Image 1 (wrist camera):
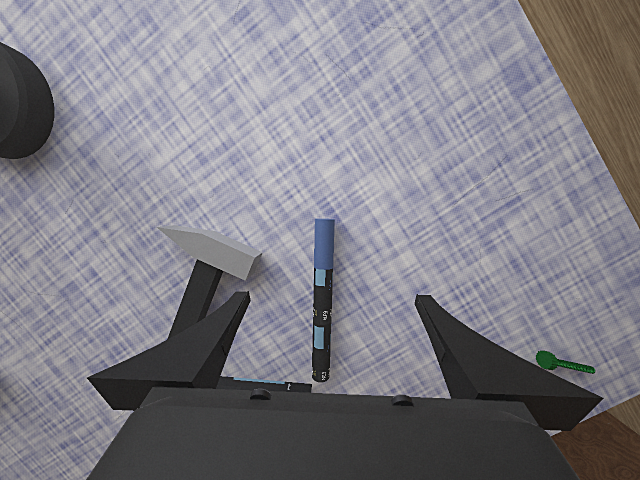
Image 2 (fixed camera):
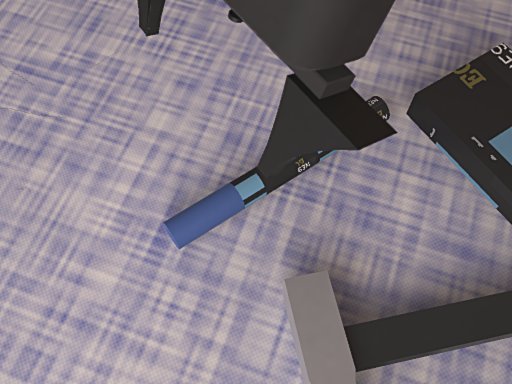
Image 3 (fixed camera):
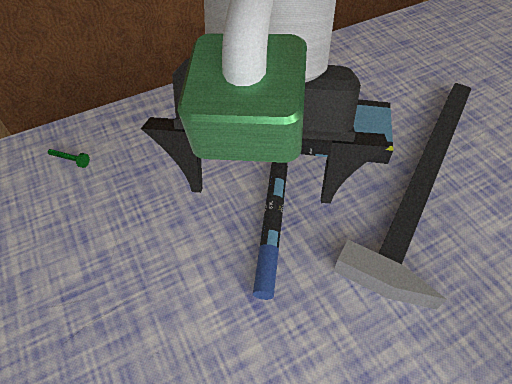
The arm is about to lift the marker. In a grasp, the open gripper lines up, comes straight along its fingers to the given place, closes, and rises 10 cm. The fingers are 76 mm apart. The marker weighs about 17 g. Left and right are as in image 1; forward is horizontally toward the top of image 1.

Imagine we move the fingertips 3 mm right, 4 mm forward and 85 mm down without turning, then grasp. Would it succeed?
Yes

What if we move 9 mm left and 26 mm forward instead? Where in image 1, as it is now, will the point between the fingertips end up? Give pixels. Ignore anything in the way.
(311, 240)

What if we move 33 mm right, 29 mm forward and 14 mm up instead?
(419, 240)

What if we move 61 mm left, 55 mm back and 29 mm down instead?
(233, 361)

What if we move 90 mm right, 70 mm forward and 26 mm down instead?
(508, 150)
